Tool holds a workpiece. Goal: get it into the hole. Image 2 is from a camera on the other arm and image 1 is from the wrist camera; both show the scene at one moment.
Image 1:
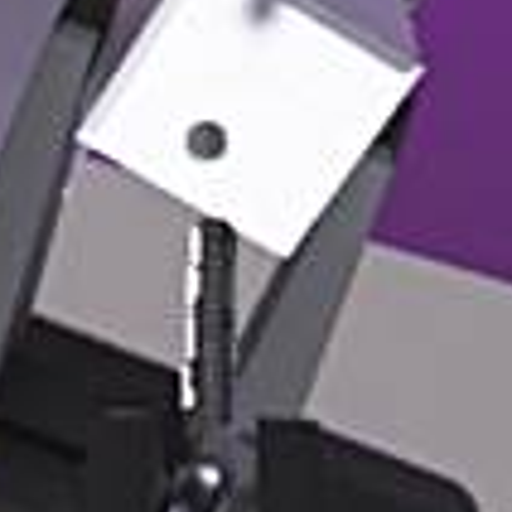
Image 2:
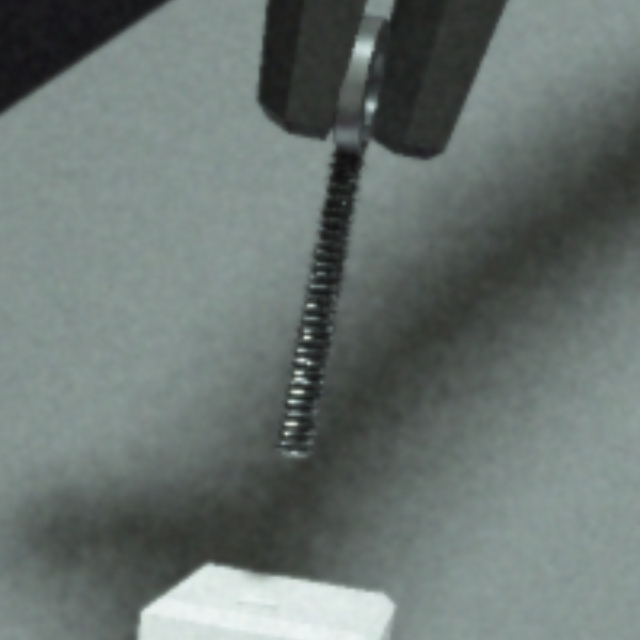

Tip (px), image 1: (215, 232)
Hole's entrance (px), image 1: (207, 141)
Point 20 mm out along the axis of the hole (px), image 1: (204, 229)
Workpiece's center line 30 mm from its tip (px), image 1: (208, 453)
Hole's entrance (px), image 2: (256, 603)
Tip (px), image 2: (292, 452)
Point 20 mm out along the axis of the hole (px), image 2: (281, 416)
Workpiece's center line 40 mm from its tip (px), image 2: (371, 35)
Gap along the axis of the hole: 16.7 mm
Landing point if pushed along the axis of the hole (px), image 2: (271, 608)
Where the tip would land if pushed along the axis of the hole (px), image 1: (217, 159)

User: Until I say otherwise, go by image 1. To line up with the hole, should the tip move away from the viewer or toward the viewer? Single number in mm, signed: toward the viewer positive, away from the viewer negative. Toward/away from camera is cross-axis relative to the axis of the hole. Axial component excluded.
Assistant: 1.8

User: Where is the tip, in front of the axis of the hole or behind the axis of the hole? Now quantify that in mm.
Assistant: Behind, 1.8 mm

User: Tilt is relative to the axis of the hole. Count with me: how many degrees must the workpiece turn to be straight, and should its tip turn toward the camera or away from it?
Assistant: 9 degrees, away from the camera.

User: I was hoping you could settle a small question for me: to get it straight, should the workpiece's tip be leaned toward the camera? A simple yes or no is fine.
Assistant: No
